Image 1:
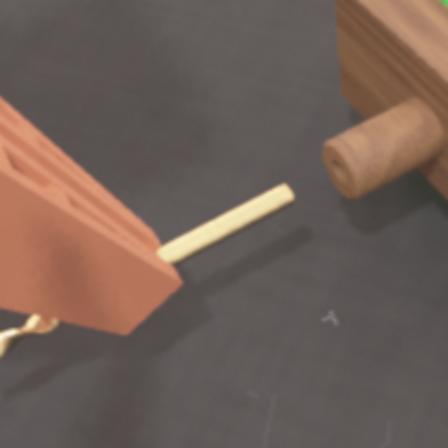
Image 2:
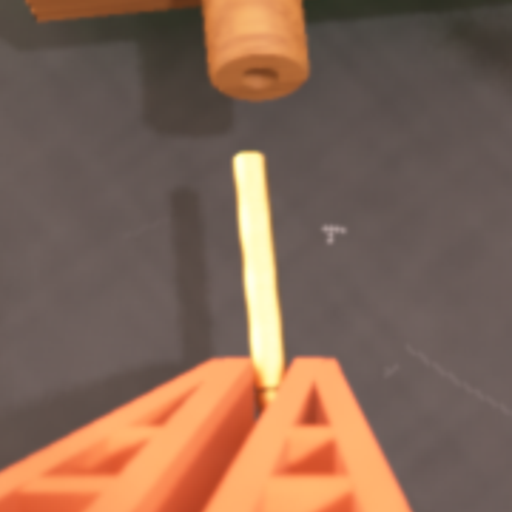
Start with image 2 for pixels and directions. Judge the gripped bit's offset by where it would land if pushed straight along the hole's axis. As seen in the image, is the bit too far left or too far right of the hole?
Too far left
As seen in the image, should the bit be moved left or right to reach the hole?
Right
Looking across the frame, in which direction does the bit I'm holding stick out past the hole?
To the left.
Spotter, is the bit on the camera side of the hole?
No
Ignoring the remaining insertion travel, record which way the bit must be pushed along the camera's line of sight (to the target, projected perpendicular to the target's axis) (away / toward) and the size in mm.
Toward, 1.6 mm
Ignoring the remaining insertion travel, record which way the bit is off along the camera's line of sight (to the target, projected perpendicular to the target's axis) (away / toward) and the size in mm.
Away, 1.6 mm
